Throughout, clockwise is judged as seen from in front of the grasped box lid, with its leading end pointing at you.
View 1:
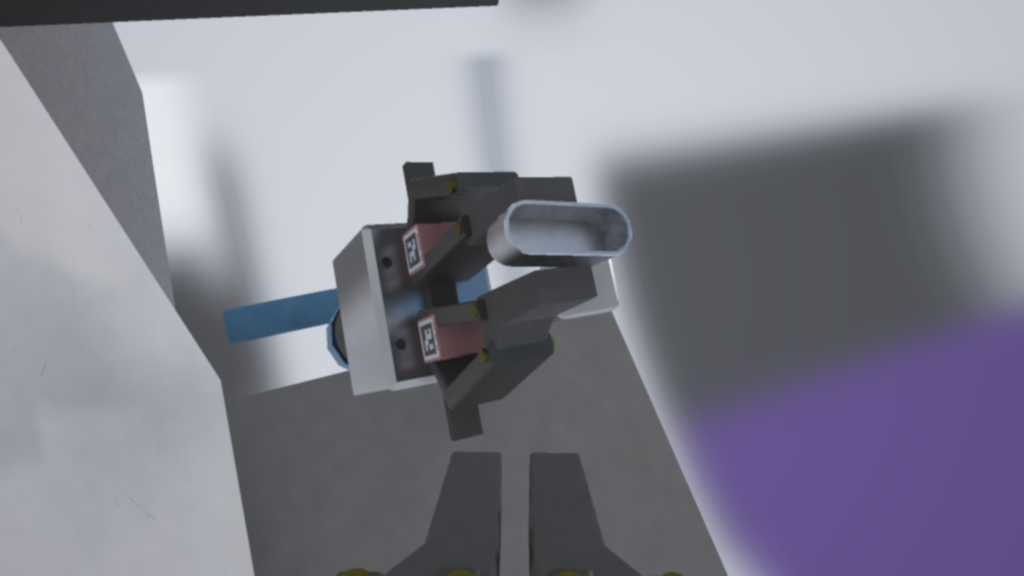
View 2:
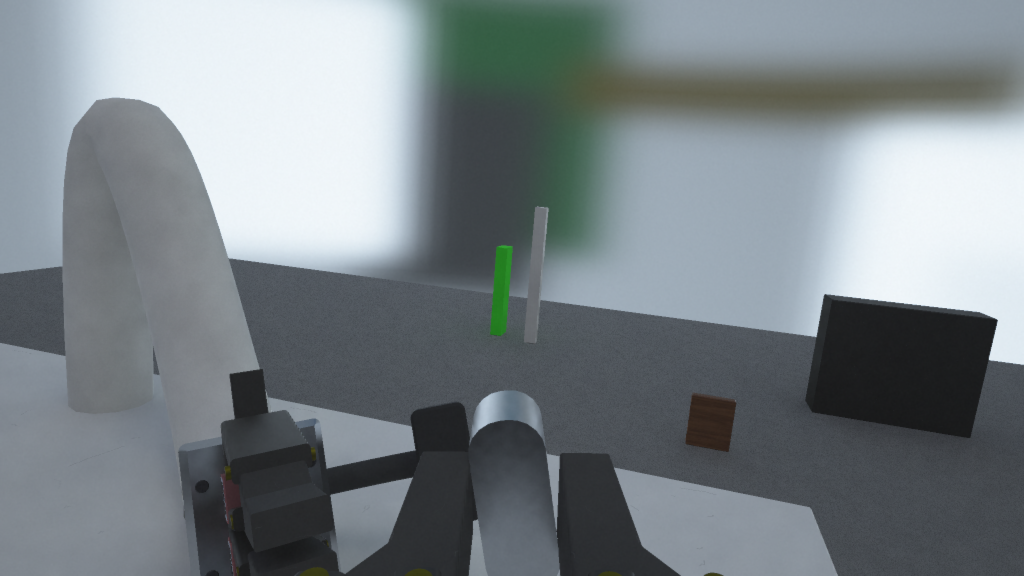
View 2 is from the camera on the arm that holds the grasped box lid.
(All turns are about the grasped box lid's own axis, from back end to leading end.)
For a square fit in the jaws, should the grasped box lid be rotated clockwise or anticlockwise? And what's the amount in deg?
anticlockwise, 8°
